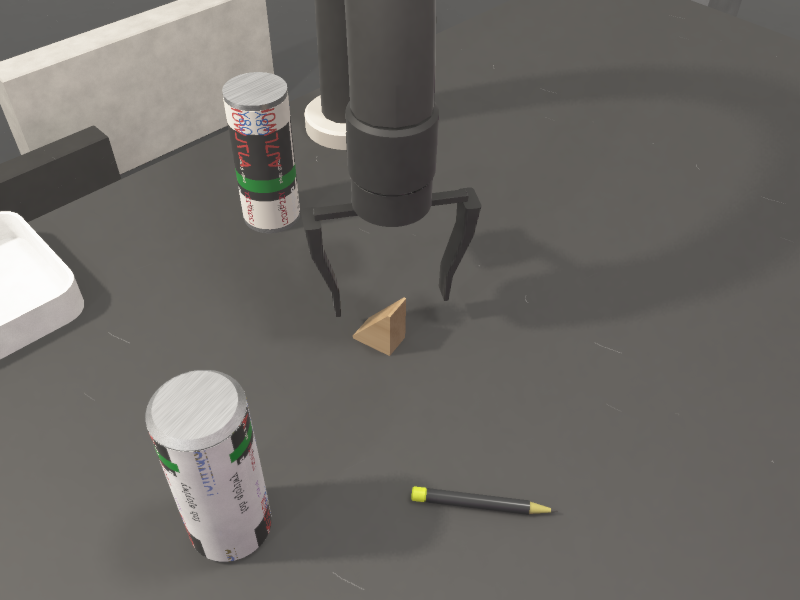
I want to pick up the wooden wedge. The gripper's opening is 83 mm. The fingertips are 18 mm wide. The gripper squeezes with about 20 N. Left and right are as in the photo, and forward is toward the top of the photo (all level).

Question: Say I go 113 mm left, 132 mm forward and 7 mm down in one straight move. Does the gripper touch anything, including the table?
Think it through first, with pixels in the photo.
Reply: Path of the gripper's tip: (390, 300) to (269, 202)
Height above the table: 27 mm to 20 mm
After 79 mm, the body of the gripper hits the can at (287, 94).
Answer: Yes.
